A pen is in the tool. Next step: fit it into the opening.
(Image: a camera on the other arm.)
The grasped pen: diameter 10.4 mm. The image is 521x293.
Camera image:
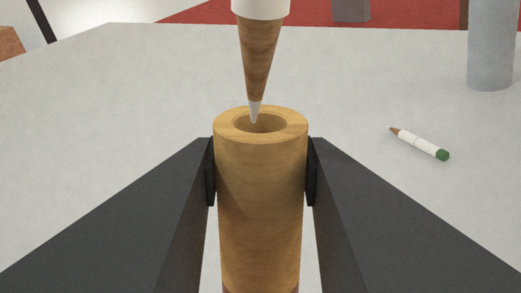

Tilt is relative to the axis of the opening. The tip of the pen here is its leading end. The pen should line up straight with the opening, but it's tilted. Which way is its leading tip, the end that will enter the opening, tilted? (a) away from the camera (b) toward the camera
a
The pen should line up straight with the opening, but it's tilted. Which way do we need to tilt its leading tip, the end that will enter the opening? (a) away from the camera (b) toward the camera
b
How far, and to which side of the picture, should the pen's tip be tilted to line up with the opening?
3° to the right
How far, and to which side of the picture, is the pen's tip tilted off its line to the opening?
3° to the left
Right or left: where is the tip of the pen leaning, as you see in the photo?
left
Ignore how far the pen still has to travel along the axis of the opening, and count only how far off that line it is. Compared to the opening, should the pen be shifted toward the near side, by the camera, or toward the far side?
Toward the far side, 3 mm.
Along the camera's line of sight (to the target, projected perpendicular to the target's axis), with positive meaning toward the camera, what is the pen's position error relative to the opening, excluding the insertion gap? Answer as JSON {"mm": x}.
{"mm": 3}
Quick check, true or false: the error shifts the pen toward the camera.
True
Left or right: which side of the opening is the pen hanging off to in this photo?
left
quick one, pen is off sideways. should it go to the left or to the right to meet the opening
to the right
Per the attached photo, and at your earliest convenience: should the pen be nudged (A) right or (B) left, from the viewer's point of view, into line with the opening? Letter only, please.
A
